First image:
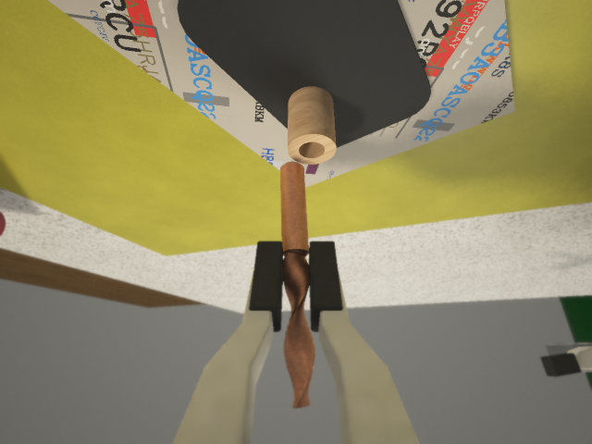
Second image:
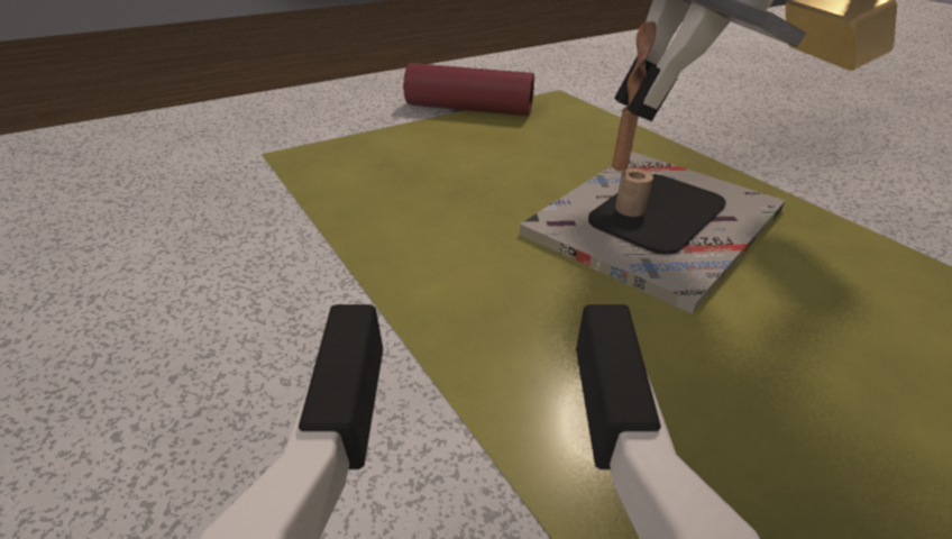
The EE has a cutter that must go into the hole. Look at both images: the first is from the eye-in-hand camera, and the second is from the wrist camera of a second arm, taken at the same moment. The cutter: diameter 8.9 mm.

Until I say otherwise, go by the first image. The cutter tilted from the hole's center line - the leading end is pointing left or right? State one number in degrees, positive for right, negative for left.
-2.2
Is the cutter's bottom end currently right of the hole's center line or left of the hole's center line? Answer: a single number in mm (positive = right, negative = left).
-7.1
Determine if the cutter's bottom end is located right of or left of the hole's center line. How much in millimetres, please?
Left, 7.1 mm
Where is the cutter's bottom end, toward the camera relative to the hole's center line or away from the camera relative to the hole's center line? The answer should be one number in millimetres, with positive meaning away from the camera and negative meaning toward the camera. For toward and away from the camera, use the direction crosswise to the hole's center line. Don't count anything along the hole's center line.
+7.5
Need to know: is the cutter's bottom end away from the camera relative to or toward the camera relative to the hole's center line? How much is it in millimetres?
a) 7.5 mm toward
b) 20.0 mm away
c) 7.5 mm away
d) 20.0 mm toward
c
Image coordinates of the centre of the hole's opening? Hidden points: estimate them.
(311, 150)
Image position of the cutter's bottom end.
(292, 167)
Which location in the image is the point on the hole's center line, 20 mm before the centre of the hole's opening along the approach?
(313, 201)
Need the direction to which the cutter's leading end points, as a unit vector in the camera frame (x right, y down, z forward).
[-0.04, -0.91, 0.41]
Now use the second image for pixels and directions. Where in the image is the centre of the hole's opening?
(637, 175)
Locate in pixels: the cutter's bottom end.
(619, 168)
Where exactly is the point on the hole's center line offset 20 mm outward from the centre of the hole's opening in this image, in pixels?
(644, 141)
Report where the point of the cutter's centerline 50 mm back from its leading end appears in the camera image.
(637, 78)
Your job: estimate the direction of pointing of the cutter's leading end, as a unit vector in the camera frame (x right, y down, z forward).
[-0.02, 0.78, 0.62]
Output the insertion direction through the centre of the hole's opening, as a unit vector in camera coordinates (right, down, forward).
[-0.01, 0.80, 0.59]
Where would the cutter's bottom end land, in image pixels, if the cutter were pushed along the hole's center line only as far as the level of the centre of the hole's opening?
(618, 171)
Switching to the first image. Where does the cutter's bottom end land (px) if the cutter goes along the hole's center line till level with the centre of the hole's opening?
(292, 163)
